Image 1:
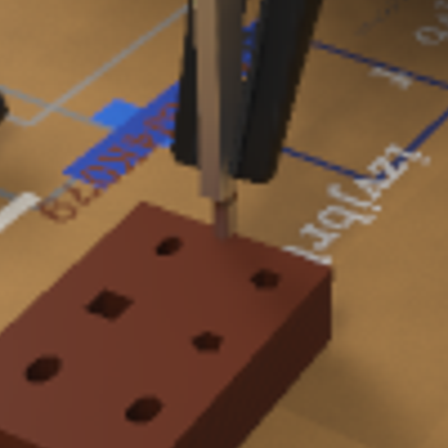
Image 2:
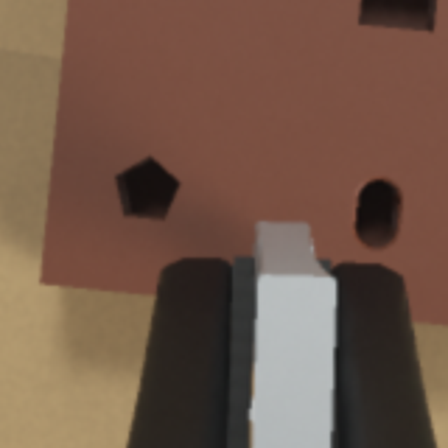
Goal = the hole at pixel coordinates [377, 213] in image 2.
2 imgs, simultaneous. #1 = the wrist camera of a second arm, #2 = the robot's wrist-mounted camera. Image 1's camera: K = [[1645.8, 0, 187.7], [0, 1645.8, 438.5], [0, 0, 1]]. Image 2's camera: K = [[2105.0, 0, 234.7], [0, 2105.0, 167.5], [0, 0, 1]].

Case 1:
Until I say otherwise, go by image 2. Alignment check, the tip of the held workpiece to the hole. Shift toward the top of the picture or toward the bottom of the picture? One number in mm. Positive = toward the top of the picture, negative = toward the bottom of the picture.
5.3
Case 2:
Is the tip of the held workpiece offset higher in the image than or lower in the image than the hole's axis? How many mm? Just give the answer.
5.3 mm lower
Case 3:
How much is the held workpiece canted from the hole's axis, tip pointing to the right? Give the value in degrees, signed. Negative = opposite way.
-1
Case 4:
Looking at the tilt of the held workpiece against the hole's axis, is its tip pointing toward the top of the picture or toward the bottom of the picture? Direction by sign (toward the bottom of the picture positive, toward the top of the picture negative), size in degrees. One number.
-2
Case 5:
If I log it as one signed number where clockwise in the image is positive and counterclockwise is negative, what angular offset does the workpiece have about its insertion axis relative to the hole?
-4°
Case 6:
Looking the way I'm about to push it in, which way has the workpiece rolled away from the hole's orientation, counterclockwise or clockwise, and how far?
Counterclockwise, 4°.
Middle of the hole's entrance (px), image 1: [169, 245]
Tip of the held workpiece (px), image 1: [225, 231]
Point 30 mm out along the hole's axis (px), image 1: [160, 93]
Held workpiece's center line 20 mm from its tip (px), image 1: [222, 128]
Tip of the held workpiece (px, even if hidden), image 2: [278, 279]
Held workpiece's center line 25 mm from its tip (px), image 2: [284, 312]
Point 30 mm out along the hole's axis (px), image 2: [397, 224]
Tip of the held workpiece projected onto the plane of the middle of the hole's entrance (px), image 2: [278, 278]
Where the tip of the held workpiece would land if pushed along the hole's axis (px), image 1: [225, 239]
